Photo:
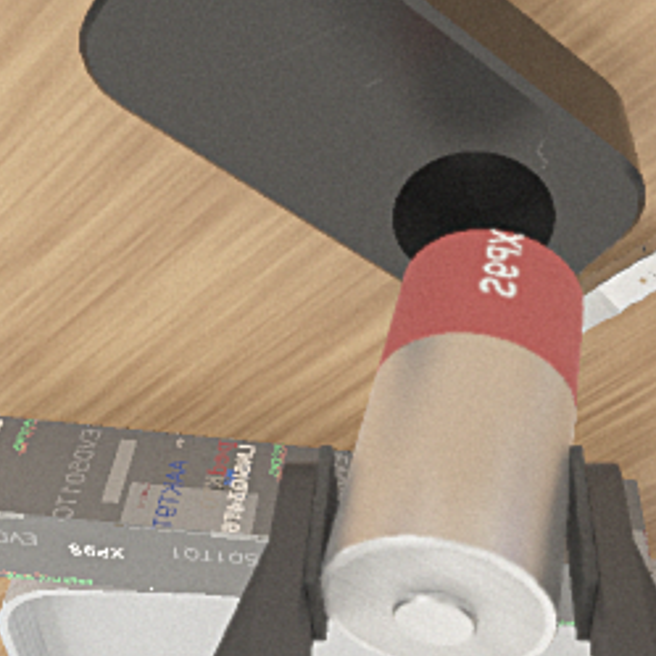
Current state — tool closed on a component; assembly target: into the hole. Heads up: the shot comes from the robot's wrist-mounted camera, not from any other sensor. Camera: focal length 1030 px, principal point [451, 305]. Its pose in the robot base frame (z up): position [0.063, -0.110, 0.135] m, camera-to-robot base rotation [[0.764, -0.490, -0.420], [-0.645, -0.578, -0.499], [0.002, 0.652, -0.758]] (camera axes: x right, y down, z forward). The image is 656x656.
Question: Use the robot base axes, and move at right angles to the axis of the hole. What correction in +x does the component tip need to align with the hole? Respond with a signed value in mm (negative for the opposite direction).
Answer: -7

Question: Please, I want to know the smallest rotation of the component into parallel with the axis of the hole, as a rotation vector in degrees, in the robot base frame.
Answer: [4, 8, 0]

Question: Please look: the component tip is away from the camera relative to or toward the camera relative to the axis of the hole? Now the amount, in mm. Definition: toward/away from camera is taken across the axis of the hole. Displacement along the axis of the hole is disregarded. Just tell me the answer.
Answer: Toward, 9 mm

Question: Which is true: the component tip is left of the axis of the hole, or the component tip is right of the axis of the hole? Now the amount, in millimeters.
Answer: Right, 2 mm

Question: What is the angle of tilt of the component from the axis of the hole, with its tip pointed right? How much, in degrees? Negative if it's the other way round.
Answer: 9

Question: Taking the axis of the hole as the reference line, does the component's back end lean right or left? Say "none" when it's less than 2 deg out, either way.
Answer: Left

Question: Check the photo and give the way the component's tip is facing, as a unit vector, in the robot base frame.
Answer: [0.13, -0.07, -0.99]
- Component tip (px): [492, 300]
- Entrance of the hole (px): [473, 221]
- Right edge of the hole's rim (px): [555, 217]
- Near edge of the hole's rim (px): [470, 151]
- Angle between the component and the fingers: 9 deg
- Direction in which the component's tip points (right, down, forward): [0.15, -0.67, 0.73]
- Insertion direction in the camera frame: [0.00, -0.65, 0.76]

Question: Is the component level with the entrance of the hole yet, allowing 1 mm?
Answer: No
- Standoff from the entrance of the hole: 31 mm
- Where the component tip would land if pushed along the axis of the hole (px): [486, 177]
